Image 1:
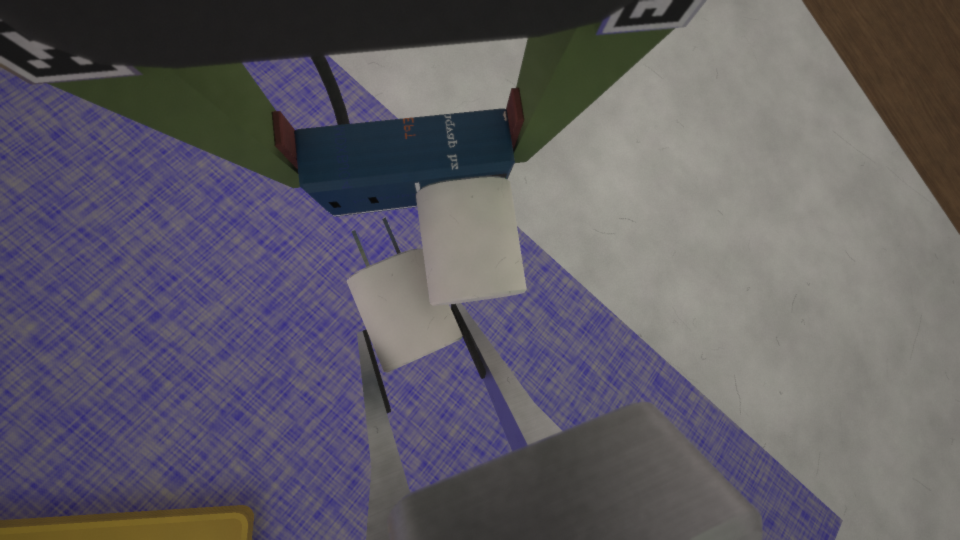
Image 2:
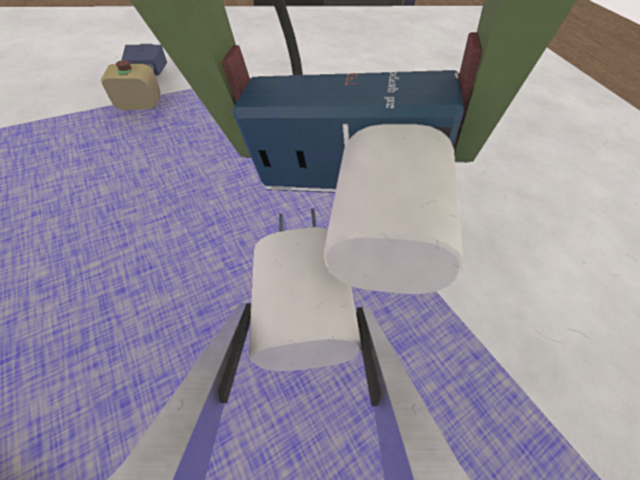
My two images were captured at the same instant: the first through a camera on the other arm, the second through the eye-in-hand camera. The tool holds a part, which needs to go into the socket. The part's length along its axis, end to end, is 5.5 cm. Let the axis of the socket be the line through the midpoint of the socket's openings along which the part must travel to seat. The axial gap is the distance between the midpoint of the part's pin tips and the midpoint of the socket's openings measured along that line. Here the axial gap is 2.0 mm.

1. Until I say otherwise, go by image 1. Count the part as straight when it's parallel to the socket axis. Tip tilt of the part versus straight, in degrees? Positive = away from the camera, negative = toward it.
+4°
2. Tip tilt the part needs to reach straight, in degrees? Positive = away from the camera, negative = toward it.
-4°
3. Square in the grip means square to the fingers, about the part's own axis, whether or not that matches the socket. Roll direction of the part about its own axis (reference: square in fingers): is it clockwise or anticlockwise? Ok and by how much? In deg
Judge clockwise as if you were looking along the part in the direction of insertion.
11° anticlockwise
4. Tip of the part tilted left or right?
Left
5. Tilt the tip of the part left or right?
Right
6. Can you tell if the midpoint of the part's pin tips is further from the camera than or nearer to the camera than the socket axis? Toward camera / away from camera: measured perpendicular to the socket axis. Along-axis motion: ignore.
Further
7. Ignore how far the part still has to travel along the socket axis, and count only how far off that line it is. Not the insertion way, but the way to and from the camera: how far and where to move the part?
27 mm closer to the camera
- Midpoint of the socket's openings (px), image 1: (354, 202)
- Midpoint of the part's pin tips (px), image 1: (369, 225)
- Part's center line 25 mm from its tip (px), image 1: (394, 283)
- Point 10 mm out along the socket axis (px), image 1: (357, 231)
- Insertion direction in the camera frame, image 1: [-0.14, -0.98, 0.10]
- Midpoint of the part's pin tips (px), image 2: (298, 215)
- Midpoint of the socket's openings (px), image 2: (282, 159)
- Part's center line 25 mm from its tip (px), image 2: (301, 268)
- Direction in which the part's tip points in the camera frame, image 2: [-0.10, -0.79, 0.60]
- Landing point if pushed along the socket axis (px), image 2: (299, 211)
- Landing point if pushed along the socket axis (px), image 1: (369, 220)
